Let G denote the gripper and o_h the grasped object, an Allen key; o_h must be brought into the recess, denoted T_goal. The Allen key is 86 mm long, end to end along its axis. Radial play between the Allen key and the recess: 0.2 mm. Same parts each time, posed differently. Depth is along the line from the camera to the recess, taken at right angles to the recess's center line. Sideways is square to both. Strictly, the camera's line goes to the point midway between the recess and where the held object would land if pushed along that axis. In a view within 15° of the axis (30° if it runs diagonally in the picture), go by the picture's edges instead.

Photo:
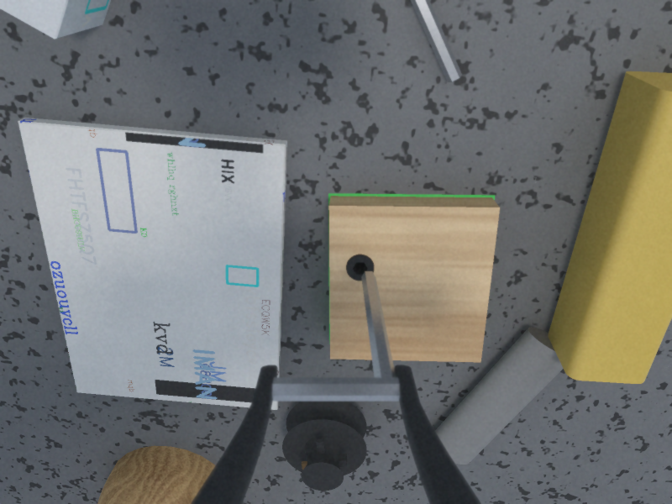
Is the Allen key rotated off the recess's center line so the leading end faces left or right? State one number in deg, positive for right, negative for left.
-3
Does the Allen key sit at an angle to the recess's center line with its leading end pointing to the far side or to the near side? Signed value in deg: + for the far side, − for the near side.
+5
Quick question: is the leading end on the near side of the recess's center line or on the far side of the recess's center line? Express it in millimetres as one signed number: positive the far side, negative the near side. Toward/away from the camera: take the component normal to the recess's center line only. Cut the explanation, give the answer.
-0.2

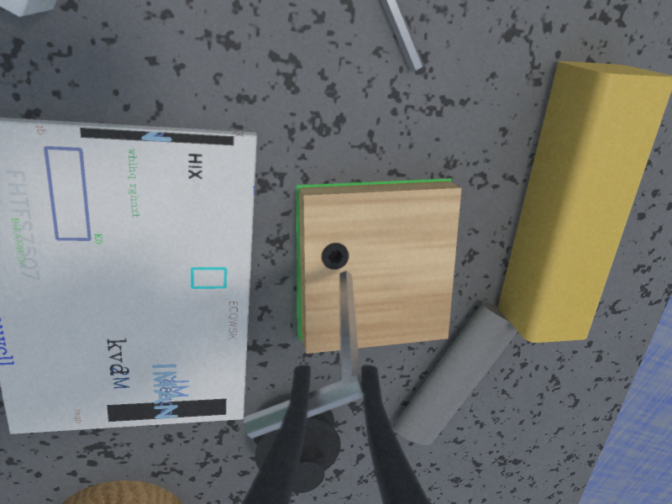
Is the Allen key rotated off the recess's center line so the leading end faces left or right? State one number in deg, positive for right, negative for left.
+9
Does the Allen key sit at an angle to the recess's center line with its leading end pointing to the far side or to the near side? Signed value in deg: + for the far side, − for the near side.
+8
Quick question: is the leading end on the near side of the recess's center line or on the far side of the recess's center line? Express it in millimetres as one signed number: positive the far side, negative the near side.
+4.0

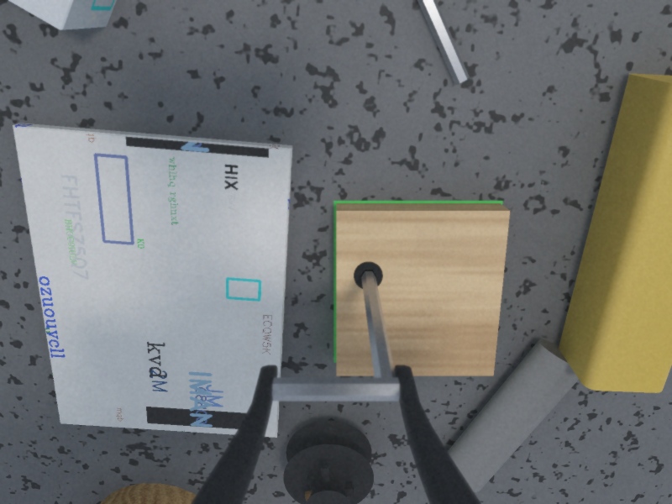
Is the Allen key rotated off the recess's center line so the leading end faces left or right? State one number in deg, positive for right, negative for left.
0
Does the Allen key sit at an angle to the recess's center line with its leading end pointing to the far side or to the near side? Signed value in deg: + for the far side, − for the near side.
0
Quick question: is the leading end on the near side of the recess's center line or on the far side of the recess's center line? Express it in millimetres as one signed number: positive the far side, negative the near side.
0.0

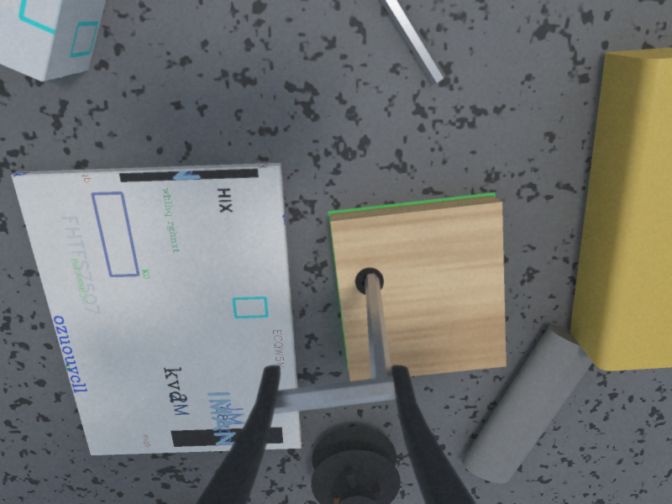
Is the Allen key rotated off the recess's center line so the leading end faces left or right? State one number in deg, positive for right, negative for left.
+1
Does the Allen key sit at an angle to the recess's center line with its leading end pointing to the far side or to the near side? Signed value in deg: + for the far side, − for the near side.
+1
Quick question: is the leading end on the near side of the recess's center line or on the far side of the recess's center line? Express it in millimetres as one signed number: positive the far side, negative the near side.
-1.9

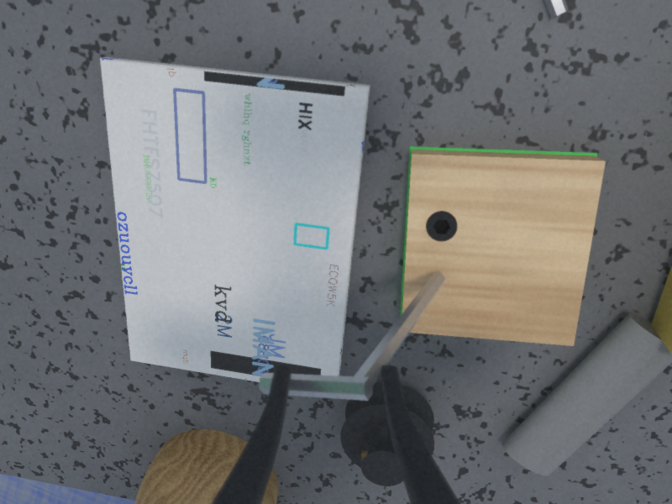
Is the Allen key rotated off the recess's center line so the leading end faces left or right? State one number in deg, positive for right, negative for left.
+16
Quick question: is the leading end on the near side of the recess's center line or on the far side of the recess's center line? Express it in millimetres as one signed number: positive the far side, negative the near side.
+20.2

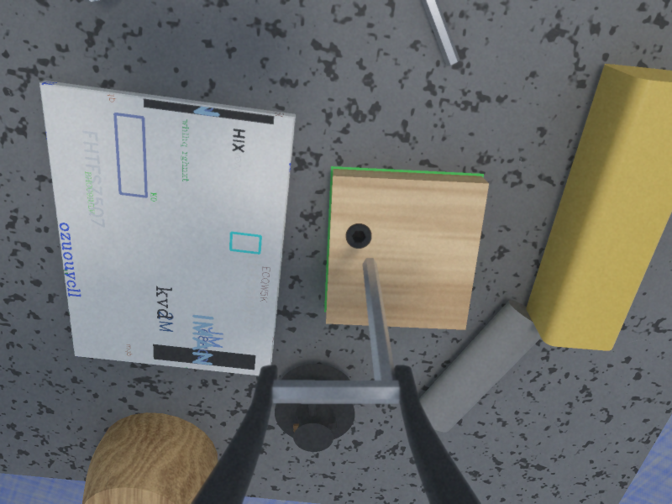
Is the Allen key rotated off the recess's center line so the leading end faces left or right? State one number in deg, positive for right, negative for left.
0
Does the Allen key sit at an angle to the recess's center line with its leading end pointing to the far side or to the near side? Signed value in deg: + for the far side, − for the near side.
0
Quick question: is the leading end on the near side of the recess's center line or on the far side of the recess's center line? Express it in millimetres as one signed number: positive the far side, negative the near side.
+0.8
